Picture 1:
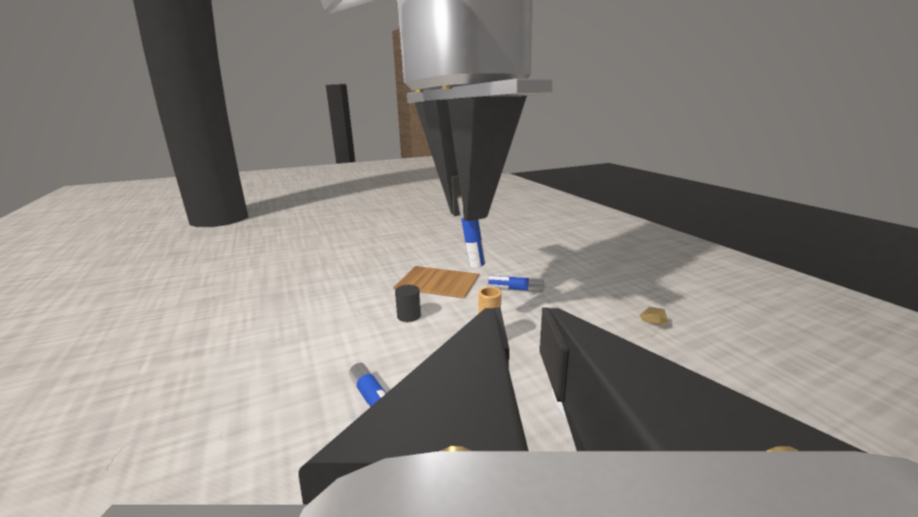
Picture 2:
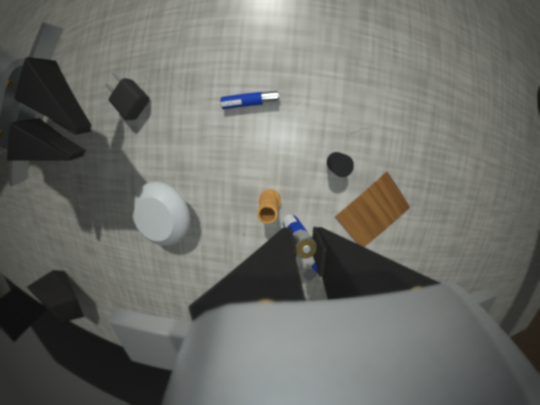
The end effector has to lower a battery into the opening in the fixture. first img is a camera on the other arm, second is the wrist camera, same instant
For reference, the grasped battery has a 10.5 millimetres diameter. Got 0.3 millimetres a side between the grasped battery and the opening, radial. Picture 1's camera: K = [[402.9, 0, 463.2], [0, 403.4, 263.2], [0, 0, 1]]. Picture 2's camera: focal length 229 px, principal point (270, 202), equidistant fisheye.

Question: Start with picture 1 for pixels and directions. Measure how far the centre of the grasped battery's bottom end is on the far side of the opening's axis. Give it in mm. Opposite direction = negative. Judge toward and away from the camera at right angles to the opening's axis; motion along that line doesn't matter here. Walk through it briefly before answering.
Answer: Picture 1: leading end at (477, 264), opening at (490, 291)
Picture 2: leading end at (290, 222), opening at (267, 214)
Let g be the gap along the axis, d the offset away from picture 1's camera, and s the offset to the right in picture 1
s ≈ -7.9 mm
In picture 1 it looks 16.8 mm out along the axis: 0.89 g + 0.47 d + 0.01 s = 16.8
In picture 2 it looks 15.7 mm across the axis (right is positive): 0.92 d - 0.38 s = 15.7
Solving: g = 11.7 mm, d = 13.8 mm
Answer: 13.8

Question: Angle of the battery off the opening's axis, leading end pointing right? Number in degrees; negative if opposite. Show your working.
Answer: Leading end at (477, 264)
20 mm back along its center line: (472, 234)
If it were straight, that would be at (477, 234)
The difference has a component of 5.3 px left
At about 1.63 px/mm, that's 5.3 / 1.63 = 3.3 mm
Its rear end leans asin(3.3 / 20) = 9° that way, so its leading end points right
Answer: 9

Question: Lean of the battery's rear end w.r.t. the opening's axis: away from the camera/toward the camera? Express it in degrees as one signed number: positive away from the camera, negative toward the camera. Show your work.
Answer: If it were straight, the battery would be seen about 66° from end-on
It's seen about 70° from end-on
Its rear end leans 70 - 66 = 4° away from the camera, so its leading end points toward the camera
Answer: 4

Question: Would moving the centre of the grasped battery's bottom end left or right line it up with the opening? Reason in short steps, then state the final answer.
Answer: Leading end at (477, 264), opening at (490, 291)
Gap along the axis ≈ 11.8 mm
Pushed straight in, it lands at (477, 281)
Its miss has a component of 12.6 px left
Scale that way ≈ 1.6 px/mm
Offset = 12.6 / 1.6 = 7.9 mm
Answer: right

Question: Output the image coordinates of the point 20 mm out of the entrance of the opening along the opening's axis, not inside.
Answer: (490, 261)

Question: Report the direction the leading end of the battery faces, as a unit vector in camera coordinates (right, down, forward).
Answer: [0.17, 0.93, 0.34]

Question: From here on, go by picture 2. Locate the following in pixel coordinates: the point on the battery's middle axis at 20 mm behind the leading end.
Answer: (296, 232)

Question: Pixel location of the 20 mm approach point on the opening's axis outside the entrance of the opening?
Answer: (265, 225)

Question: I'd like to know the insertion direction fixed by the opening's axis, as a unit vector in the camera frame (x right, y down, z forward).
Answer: [0.05, -0.30, 0.95]

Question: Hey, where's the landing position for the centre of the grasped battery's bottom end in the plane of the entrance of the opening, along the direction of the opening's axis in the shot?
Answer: (290, 215)

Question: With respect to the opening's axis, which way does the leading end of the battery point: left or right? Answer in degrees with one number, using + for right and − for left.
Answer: -7

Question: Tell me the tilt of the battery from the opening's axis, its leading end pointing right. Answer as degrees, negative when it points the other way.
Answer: -7
